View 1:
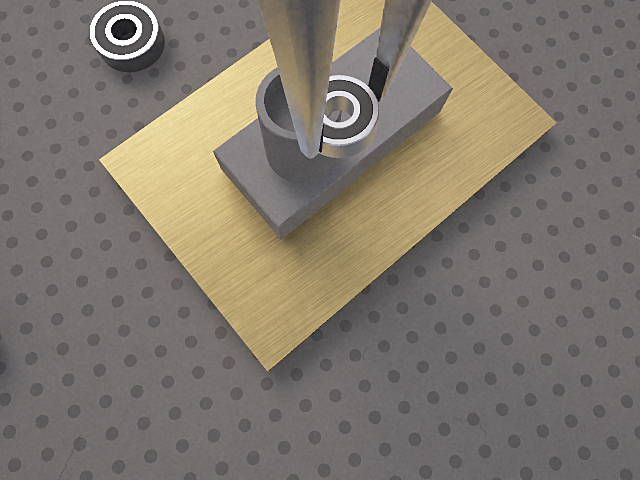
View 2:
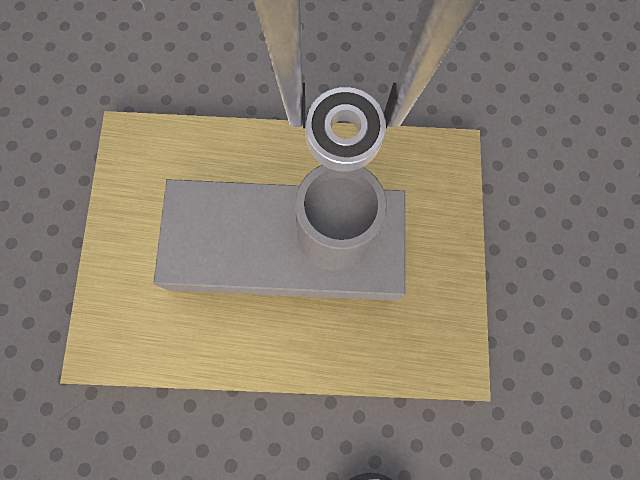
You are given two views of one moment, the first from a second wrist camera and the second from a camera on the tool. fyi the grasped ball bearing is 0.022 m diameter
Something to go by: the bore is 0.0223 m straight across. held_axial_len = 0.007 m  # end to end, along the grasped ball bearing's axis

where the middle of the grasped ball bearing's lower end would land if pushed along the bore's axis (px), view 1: (336, 138)
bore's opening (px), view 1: (299, 100)
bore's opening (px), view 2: (341, 203)
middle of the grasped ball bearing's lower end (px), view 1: (338, 123)
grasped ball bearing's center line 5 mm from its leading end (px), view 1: (338, 113)
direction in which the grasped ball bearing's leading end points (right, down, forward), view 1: [0.03, 0.29, 0.96]
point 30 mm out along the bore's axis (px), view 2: (349, 165)

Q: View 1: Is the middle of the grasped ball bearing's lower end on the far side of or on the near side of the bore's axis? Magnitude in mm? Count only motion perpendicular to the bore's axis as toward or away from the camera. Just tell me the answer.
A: near side, 12.7 mm
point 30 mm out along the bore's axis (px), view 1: (297, 38)
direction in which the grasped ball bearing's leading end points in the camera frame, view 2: [-0.03, 0.15, 0.99]

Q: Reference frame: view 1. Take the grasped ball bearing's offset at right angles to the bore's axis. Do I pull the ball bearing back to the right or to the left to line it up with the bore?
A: left
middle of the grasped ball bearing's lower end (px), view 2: (343, 134)
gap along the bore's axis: 10.1 mm
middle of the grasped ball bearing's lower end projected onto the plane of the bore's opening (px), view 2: (341, 149)
